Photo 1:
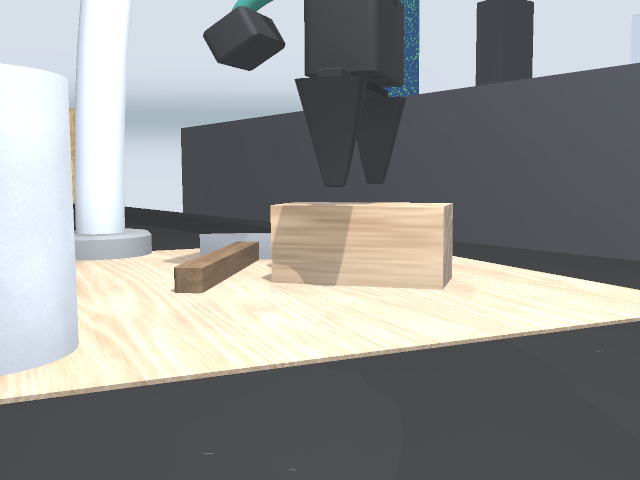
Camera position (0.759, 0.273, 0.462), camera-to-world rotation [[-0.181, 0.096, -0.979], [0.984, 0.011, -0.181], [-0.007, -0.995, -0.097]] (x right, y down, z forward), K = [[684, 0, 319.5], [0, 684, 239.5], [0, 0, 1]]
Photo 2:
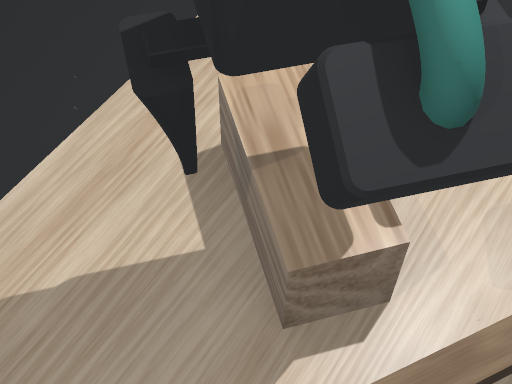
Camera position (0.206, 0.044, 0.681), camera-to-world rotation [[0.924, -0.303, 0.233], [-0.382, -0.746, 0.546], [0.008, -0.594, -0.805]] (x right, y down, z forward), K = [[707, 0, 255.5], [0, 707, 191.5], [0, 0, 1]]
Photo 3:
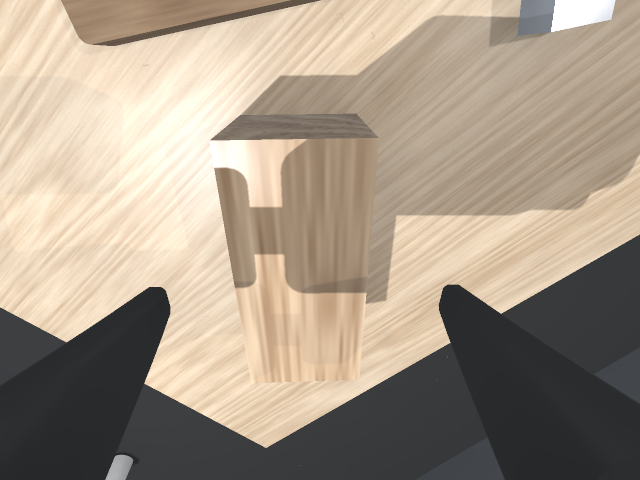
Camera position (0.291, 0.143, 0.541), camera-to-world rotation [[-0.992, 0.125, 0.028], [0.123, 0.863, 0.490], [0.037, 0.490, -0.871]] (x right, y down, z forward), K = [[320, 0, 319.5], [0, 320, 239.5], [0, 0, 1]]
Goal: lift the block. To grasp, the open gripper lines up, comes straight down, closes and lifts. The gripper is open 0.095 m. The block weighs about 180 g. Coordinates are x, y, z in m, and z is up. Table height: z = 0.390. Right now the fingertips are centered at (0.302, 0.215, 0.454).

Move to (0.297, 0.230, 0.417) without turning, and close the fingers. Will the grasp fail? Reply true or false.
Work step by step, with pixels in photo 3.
Open fingertips: (219, 273) and (419, 271)
Their height above the table: 0.027 m
Way in: clear.
The fingers overlap it by 0.025 m from their tips.
Width at the pads: 0.051 m
Once gripped, the pads press on it head-on.
Weight: about 180 g
Center of mass: (302, 252), 0.011 m horizontally from the middle of where it's gripped
The pads can hold that.
Answer: false
